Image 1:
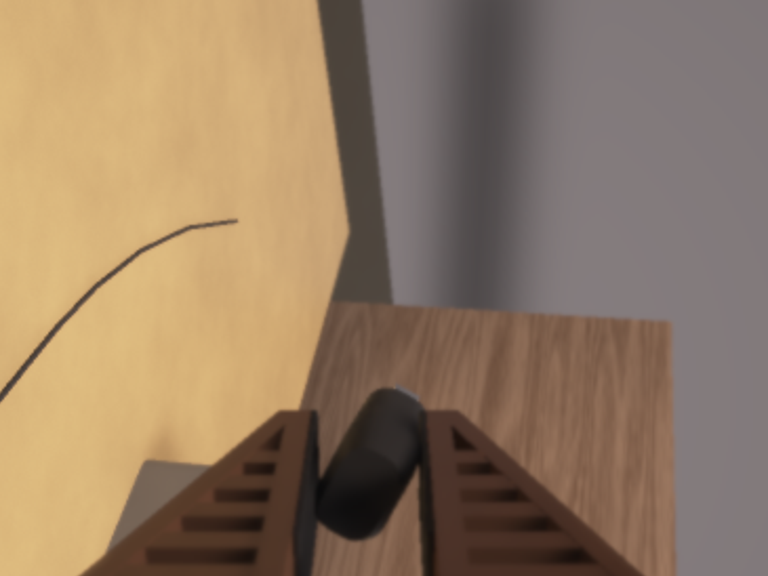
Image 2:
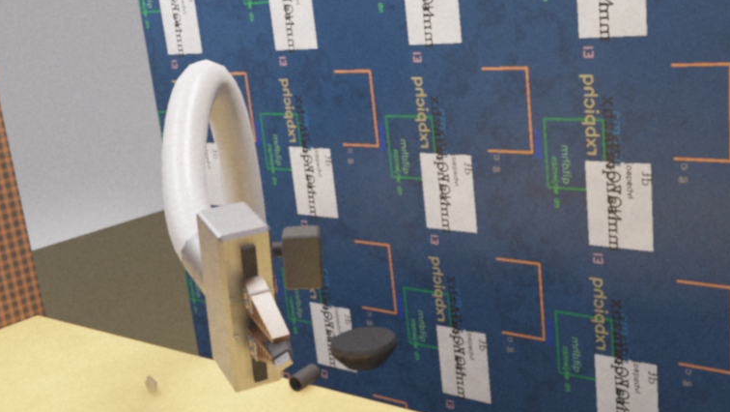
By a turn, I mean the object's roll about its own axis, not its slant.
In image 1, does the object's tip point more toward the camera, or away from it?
Away

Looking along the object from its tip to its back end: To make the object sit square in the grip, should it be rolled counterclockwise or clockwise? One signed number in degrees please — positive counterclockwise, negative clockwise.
-28
